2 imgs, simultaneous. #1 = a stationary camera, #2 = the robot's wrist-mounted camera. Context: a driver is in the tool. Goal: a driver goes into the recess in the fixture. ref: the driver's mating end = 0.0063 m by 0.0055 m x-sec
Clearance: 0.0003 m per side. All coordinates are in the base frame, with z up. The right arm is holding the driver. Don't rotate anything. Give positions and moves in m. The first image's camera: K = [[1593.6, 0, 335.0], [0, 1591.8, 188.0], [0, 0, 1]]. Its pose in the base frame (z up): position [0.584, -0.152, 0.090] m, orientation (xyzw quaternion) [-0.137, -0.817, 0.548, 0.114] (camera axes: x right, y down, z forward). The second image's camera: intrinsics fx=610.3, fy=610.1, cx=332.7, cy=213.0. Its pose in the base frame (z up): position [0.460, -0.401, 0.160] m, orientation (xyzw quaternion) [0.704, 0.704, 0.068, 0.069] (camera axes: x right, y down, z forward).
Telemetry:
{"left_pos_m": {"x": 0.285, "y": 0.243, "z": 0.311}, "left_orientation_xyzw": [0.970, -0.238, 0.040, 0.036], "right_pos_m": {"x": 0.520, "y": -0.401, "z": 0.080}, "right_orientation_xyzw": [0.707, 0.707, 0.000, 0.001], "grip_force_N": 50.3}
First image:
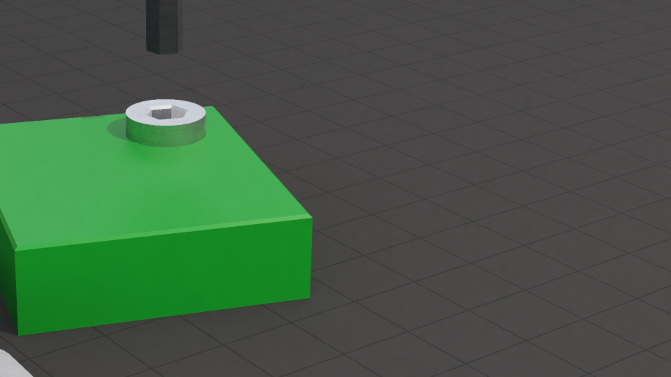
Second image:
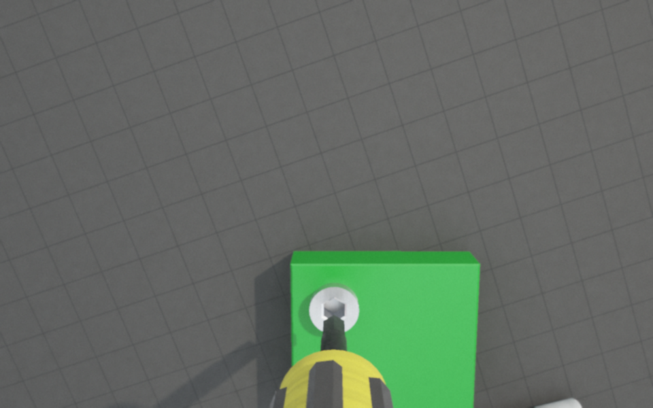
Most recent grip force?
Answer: 50.3 N

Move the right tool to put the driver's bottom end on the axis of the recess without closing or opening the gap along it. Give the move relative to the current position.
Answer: {"x": 0.000, "y": 0.000, "z": 0.000}

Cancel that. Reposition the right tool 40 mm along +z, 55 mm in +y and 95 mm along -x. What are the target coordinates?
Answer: {"x": 0.425, "y": -0.346, "z": 0.120}
